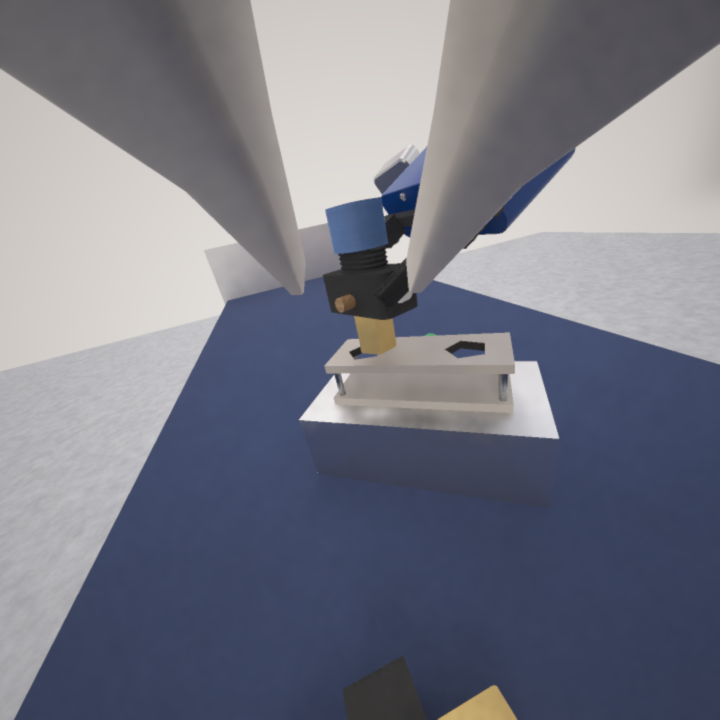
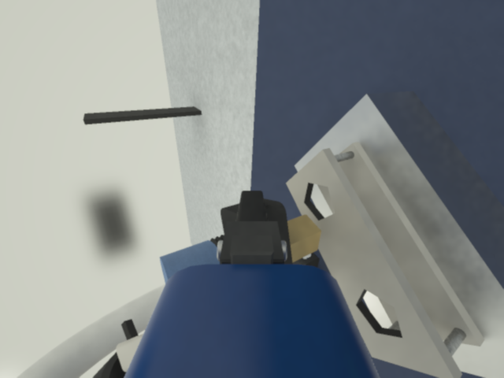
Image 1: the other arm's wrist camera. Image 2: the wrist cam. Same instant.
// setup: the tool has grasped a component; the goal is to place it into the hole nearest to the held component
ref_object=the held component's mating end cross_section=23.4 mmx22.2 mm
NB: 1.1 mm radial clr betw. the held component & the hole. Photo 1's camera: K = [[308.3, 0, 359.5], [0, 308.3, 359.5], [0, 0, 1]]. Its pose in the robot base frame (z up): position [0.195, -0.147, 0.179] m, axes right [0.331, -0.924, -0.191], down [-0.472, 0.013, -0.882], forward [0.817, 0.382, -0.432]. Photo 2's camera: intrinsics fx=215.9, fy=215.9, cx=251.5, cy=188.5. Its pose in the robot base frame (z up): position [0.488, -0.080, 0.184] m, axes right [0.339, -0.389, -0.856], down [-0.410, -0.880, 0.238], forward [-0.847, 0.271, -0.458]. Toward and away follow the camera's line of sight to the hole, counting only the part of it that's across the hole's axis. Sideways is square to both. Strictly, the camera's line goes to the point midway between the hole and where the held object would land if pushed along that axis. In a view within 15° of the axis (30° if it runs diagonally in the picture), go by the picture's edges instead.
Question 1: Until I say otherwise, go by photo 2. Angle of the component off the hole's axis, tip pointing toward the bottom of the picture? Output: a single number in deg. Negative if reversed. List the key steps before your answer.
Tip at [308, 231]
10 mm back along its center line: [296, 236]
If it were straight, that would be at [296, 237]
The difference has a component of 0.2 px toward the top of the picture
At about 1.66 px/mm, that's 0.2 / 1.66 = 0.1 mm
Its tail end leans asin(0.1 / 10) = 1° that way, so its tip points toward the bottom of the picture
Final answer: 1
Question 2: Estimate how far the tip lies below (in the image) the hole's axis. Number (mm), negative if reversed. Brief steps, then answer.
Tip at [308, 231], hole at [317, 201]
Gap along the axis ≈ 8.2 mm
Pushed straight in, it lands at [317, 227]
Its miss has a component of 24.5 px toward the bottom of the picture
Scale that way ≈ 1.58 px/mm
Offset = 24.5 / 1.58 = 15.5 mm
Final answer: 15.5
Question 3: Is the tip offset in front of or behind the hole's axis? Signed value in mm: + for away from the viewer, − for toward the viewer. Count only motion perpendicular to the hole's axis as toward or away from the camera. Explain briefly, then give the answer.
Photo 2: tip at [308, 231], hole at [317, 201]
Photo 1: tip at [378, 348], hole at [365, 351]
Let g be the gap along the axis, d the offset away from photo 2's camera, and s the offset downward in photo 2
s ≈ 15.6 mm
In photo 2 it looks 12.9 mm out along the axis: 0.74 g + 0.67 d - 0.05 s = 12.9
In photo 1 it looks 0.5 mm out along the axis: 0.91 g - 0.37 d - 0.19 s = 0.5
Solving: g = 8.4 mm, d = 11.2 mm
Final answer: 11.2
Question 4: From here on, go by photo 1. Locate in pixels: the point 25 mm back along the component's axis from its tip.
[372, 311]
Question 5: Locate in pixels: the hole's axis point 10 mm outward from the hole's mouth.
[363, 338]
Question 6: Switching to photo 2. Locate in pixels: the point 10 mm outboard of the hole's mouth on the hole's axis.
[306, 205]
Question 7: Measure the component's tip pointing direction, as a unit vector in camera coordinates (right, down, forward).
[0.85, -0.21, 0.49]
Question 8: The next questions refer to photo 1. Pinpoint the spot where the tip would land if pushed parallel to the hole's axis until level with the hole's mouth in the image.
[380, 358]
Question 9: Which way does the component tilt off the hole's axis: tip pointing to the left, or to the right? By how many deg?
0 deg
